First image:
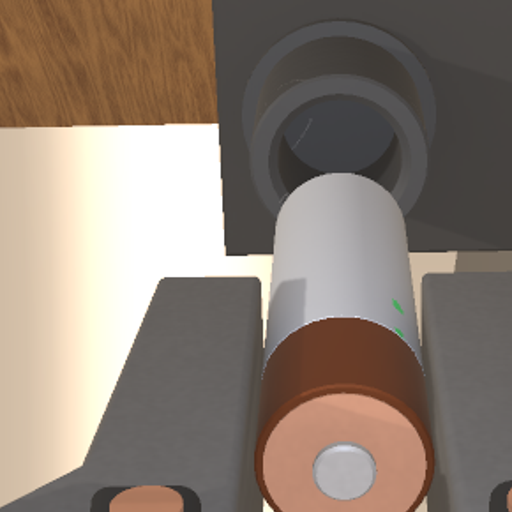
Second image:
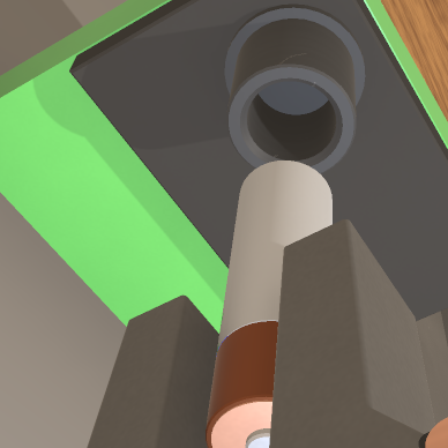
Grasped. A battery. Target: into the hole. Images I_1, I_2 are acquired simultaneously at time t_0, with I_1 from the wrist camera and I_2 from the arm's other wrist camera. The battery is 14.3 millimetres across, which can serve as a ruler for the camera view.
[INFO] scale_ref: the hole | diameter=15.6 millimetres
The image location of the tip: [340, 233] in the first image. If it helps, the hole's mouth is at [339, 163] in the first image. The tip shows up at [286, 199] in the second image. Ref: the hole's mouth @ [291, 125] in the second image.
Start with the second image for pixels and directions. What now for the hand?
It's lined up and straight, so guide it straight in.
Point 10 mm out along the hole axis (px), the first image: [340, 190]
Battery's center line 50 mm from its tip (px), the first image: [344, 466]
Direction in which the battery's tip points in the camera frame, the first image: [0.01, -0.41, 0.91]
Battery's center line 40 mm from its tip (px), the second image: [272, 380]
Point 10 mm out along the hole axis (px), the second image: [289, 154]
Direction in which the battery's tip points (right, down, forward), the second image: [-0.01, -0.62, 0.78]
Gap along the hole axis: 23 mm
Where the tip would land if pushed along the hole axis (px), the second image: [291, 124]
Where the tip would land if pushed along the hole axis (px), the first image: [339, 163]
